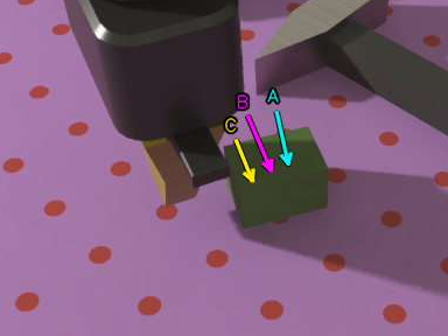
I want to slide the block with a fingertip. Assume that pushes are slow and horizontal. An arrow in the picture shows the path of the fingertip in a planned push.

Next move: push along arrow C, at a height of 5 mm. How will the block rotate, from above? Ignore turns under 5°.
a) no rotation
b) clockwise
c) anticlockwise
c

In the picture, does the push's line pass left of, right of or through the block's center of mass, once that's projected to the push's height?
Left of it

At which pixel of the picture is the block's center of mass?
(276, 177)

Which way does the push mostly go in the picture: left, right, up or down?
down
